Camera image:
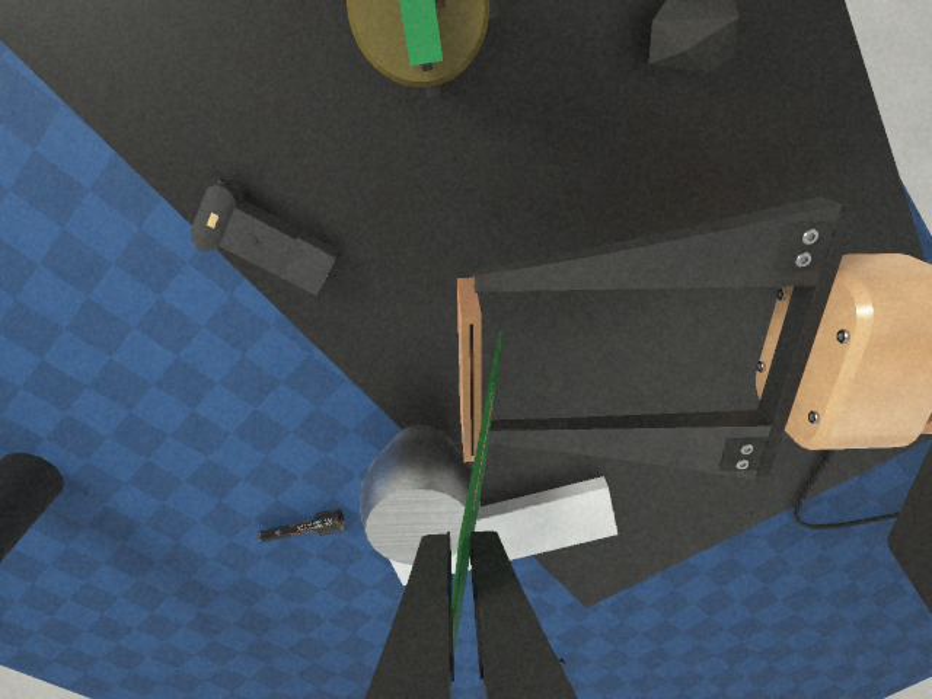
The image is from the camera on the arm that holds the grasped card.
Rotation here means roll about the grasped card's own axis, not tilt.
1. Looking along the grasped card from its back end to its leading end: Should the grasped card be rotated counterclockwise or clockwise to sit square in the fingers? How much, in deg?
6.3° counterclockwise
